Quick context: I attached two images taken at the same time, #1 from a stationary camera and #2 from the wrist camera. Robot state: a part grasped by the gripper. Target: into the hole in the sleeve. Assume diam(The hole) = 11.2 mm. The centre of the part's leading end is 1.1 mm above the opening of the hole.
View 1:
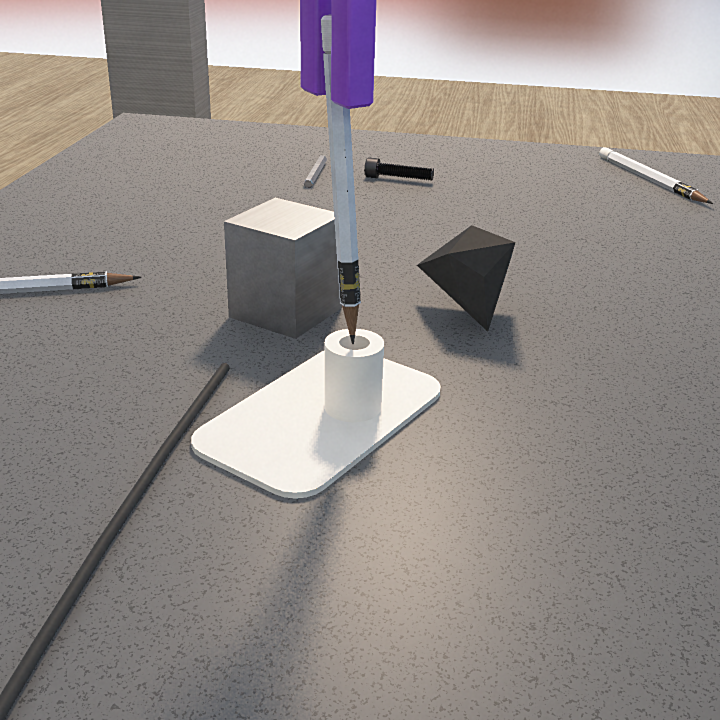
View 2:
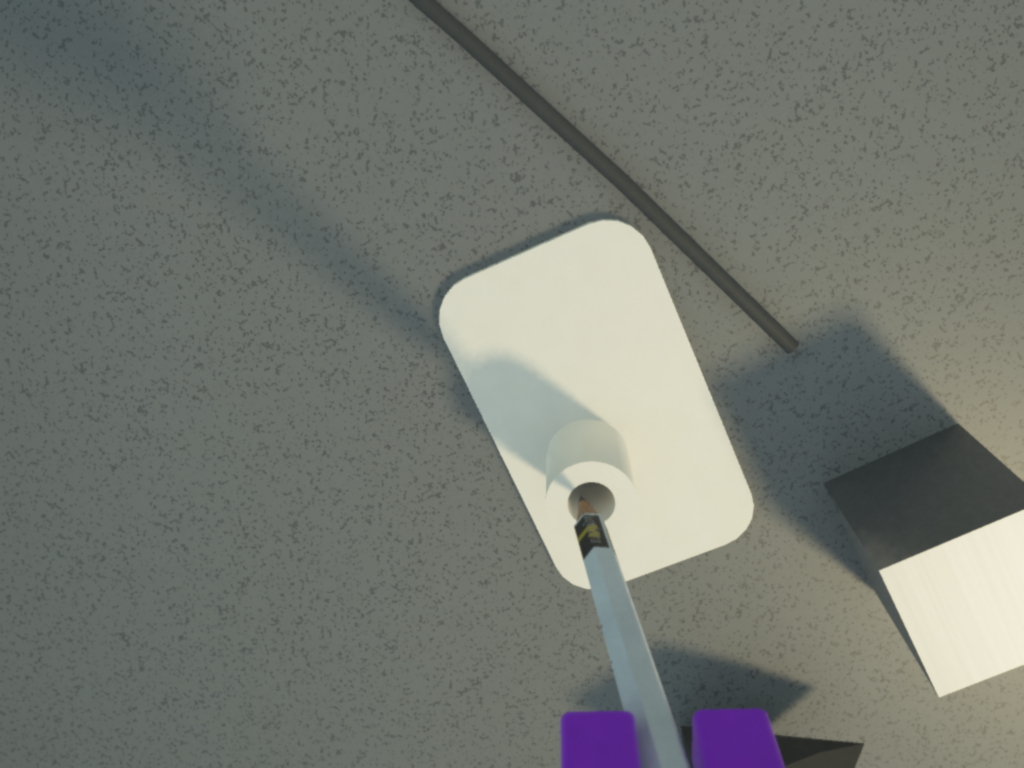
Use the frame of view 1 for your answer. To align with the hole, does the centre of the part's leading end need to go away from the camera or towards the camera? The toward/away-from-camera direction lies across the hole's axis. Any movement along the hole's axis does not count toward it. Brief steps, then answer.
View 1: leading end at (352, 343), hole at (354, 342)
View 2: leading end at (581, 497), hole at (591, 503)
Let g be the gap along the axis, d the offset away from view 1's camera, and s the offset to the right in view 1
s ≈ -0.5 mm
In view 1 it looks -0.5 mm out along the axis: 0.88 g + 0.47 d = -0.5
In view 2 it looks -2.2 mm across the axis (right is positive): 0.81 d - 0.59 s = -2.2
Solving: g = 1.1 mm, d = -3.1 mm
Answer: Away
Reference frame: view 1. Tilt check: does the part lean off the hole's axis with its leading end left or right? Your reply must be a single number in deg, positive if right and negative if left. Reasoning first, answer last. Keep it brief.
Leading end at (352, 343)
50 mm back along its center line: (344, 206)
If it were straight, that would be at (356, 209)
The difference has a component of 11.8 px left
At about 3.03 px/mm, that's 11.8 / 3.03 = 3.9 mm
Its back end leans asin(3.9 / 50) = 4° that way, so its leading end points right
Answer: 4
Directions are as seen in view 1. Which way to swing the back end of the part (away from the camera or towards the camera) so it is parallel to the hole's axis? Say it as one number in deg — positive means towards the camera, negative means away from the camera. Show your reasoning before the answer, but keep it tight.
If it were straight, the part would be seen about 62° from end-on
It's seen about 66° from end-on
Its back end leans 66 - 62 = 4° away from the camera, so its leading end points towards the camera
Answer: 4
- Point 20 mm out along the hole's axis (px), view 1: (355, 291)
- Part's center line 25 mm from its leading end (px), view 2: (596, 546)
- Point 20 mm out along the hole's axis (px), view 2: (594, 545)
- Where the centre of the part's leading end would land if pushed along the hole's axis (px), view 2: (581, 495)
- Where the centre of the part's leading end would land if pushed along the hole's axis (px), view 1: (352, 346)
